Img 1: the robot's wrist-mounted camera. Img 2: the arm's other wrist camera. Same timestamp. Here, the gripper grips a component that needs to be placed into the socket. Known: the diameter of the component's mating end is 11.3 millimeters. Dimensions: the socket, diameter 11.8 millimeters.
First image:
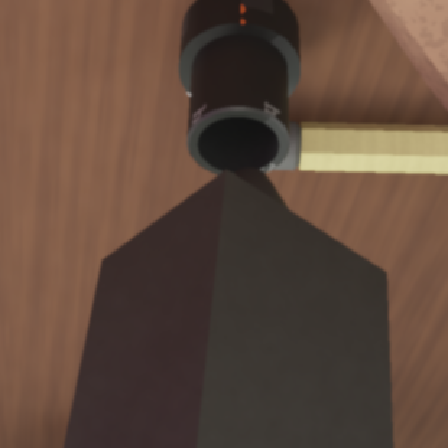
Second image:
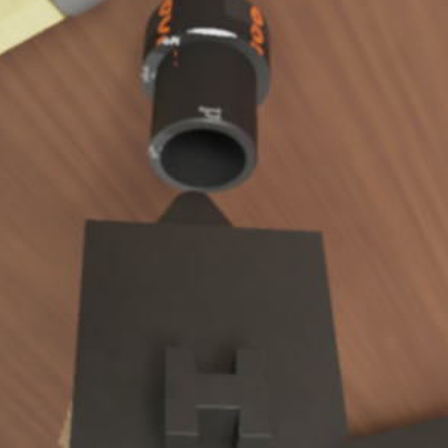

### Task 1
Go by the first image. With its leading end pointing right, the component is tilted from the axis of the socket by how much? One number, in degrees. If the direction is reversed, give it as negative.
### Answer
3.4
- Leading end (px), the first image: (250, 180)
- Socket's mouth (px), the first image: (238, 145)
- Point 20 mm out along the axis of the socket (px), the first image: (236, 256)
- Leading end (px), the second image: (192, 204)
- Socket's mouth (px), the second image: (203, 159)
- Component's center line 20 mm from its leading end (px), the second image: (195, 326)
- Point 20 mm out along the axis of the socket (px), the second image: (199, 276)
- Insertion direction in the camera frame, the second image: [0.01, -0.75, 0.66]
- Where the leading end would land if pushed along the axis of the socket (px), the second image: (194, 165)
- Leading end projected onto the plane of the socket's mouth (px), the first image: (250, 144)

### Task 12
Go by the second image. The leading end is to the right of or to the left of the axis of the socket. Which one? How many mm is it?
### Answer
Left, 1.2 mm

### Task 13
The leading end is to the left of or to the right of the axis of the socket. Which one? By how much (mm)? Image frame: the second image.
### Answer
Left, 1.2 mm
